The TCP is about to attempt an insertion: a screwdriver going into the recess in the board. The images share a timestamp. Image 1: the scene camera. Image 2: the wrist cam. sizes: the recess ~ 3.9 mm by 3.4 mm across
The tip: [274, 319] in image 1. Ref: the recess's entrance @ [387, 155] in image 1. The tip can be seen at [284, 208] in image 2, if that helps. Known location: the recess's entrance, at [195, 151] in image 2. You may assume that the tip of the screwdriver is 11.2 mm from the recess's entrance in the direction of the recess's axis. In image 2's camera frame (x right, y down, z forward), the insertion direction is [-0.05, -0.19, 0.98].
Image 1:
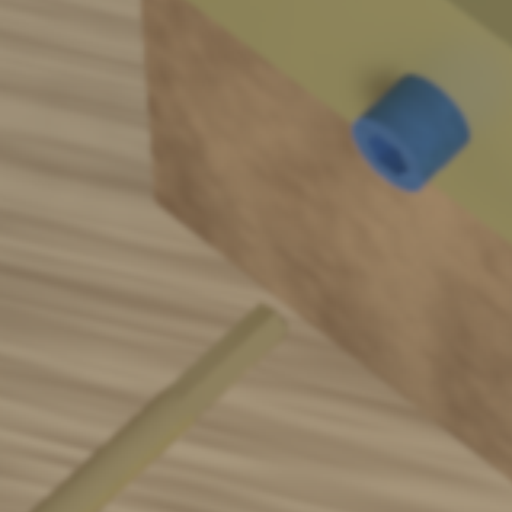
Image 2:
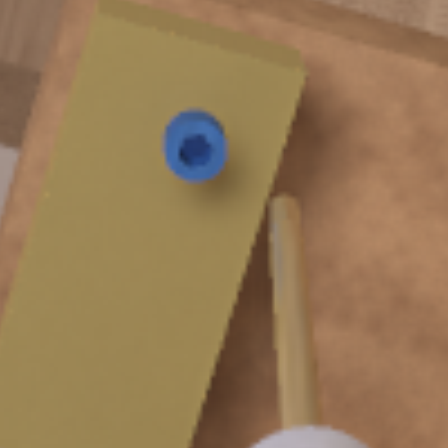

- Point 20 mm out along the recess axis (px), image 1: [192, 341]
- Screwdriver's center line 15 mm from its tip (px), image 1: [128, 453]
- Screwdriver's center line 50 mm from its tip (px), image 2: [297, 366]
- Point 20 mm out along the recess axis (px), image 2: [203, 202]
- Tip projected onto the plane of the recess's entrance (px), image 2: [276, 179]
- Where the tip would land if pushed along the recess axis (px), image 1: [378, 218]
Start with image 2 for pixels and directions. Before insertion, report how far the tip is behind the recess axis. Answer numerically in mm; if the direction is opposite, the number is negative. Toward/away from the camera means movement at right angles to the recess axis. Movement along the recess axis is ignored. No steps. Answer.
4.8
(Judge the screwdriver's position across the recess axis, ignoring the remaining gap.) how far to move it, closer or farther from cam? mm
closer, 4.8 mm
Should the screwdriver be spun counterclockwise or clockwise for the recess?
Clockwise
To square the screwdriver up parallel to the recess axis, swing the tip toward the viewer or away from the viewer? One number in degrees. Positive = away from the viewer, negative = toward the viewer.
-1
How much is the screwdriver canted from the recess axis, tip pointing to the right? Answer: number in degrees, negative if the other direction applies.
2
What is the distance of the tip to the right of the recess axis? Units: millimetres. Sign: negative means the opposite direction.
7.8
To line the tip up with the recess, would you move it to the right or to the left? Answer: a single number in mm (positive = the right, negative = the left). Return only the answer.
-7.8
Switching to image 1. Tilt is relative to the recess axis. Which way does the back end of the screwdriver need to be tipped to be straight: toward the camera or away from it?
The back end needs to be tipped away from the camera.
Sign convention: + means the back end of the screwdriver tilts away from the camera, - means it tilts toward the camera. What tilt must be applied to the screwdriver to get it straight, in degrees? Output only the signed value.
+2
